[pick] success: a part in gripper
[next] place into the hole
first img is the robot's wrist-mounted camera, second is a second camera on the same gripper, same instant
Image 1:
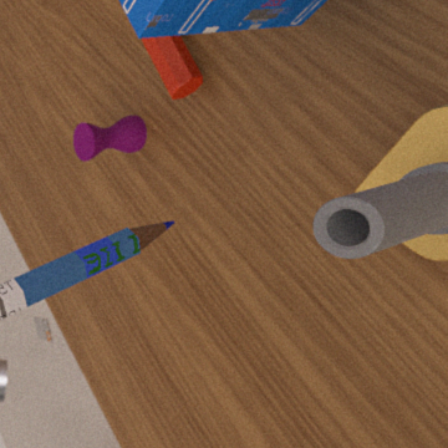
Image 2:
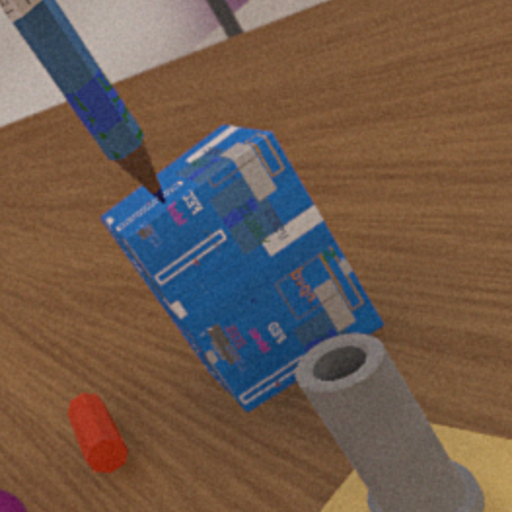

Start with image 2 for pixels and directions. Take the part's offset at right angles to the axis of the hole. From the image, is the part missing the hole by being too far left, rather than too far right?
Yes
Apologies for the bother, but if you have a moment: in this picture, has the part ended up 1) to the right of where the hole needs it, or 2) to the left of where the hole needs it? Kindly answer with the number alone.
2
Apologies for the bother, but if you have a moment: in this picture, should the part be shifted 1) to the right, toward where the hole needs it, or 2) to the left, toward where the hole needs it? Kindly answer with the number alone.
1
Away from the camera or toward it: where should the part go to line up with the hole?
Toward it
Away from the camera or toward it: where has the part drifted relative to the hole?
Away from it
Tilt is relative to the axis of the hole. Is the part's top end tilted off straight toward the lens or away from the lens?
Toward the lens, 8 degrees.
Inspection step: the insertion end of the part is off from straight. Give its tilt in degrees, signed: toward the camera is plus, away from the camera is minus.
-8°
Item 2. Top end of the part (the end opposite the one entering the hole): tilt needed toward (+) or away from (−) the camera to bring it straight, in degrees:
-8°
